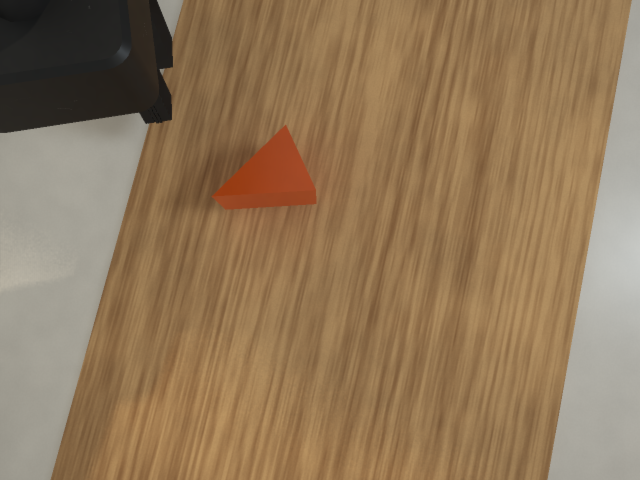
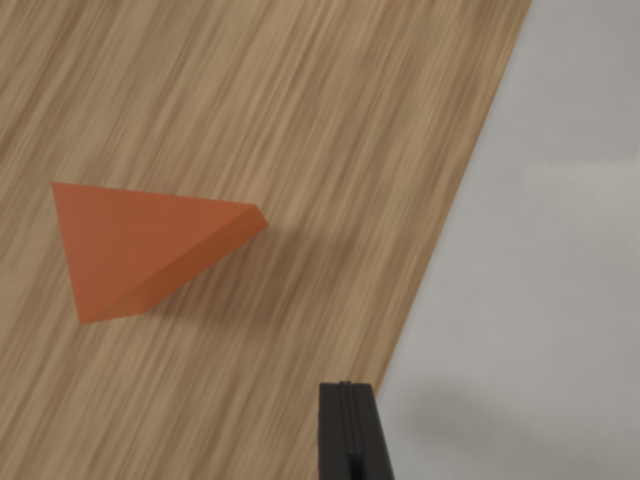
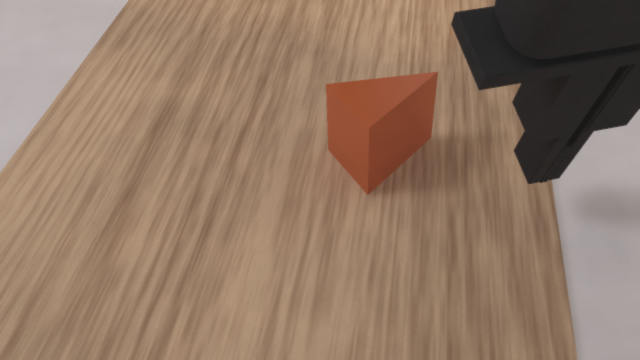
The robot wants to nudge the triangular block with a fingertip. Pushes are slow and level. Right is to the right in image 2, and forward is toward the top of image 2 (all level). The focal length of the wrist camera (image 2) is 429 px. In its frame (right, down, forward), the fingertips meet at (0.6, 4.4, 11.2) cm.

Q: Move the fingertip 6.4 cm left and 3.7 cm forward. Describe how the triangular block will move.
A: It slides, and turns clockwise by about 45° (seen from above).

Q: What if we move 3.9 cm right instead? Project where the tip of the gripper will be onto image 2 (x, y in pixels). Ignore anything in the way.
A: (493, 405)
